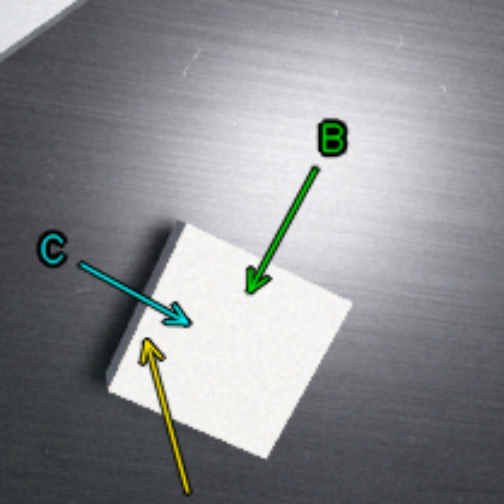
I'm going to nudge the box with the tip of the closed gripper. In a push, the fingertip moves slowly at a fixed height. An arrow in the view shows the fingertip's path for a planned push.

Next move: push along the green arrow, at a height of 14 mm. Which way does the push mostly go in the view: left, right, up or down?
down

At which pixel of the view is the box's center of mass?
(222, 340)

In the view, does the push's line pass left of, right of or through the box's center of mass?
Through it

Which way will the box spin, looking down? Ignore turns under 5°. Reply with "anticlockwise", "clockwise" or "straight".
straight
